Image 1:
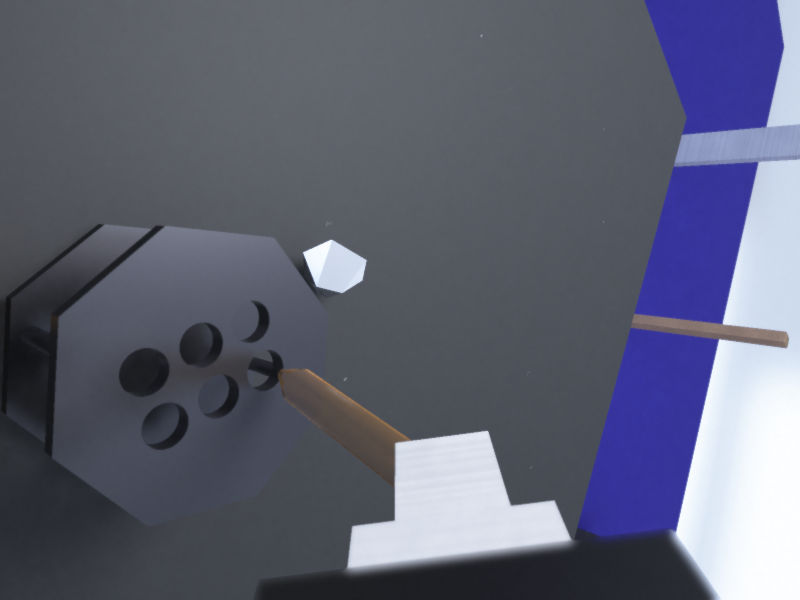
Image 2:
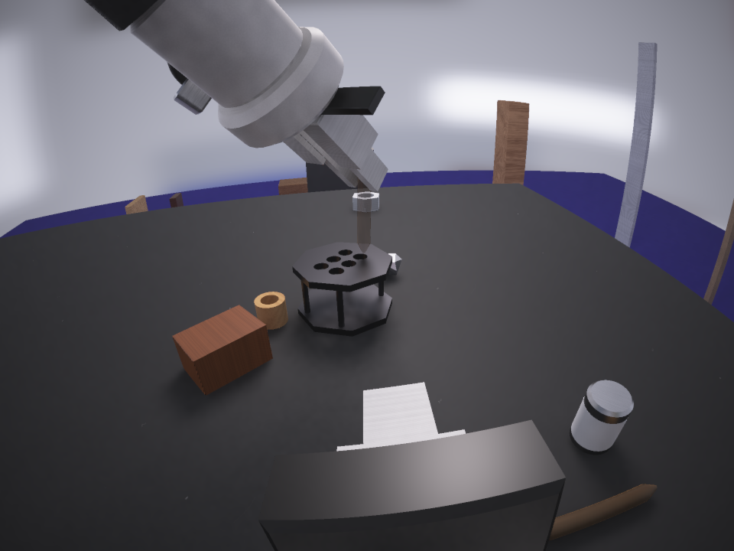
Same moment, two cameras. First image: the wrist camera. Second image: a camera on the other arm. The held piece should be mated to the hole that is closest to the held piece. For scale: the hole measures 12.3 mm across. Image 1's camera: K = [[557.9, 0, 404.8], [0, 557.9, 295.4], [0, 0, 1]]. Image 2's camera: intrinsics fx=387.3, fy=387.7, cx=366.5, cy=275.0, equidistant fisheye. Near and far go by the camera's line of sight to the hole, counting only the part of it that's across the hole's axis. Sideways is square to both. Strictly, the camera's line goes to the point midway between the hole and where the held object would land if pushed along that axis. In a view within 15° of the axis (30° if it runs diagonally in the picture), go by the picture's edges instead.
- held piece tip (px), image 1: (281, 373)
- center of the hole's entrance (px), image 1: (265, 370)
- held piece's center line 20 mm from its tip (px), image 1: (319, 401)
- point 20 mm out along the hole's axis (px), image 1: (307, 384)
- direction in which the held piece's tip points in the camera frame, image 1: [-0.66, -0.27, 0.70]
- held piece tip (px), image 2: (363, 252)
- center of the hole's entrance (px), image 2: (360, 256)
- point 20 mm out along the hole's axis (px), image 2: (359, 234)
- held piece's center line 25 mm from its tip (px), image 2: (364, 226)
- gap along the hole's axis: 3.4 mm
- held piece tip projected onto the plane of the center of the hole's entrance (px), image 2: (363, 255)
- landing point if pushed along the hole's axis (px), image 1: (275, 371)
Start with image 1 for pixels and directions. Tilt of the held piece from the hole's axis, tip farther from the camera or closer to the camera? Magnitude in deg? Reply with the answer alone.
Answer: 0°
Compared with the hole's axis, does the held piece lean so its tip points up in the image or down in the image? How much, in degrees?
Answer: 11° up
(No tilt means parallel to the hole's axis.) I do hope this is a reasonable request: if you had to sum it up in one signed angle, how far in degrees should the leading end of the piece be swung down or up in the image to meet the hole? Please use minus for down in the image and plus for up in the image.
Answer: -11°
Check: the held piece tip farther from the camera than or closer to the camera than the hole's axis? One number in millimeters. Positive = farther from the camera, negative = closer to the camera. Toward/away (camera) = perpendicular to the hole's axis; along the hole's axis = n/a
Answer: 3.3
